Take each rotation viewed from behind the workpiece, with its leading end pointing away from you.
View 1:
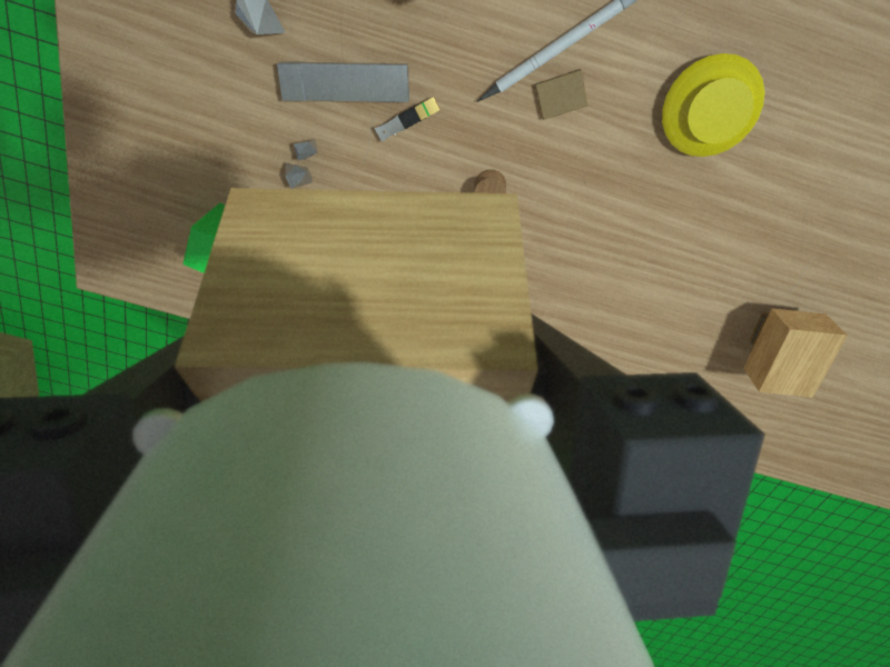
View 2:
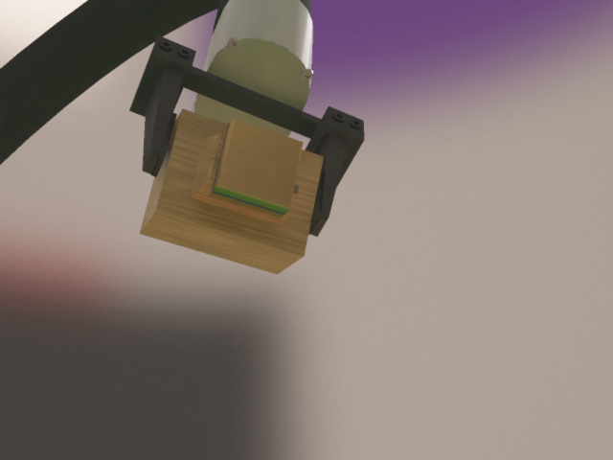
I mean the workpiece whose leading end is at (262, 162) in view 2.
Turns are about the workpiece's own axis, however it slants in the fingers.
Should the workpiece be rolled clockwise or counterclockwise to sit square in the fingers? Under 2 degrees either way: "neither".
Counterclockwise
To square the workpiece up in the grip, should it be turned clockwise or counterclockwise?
Counterclockwise
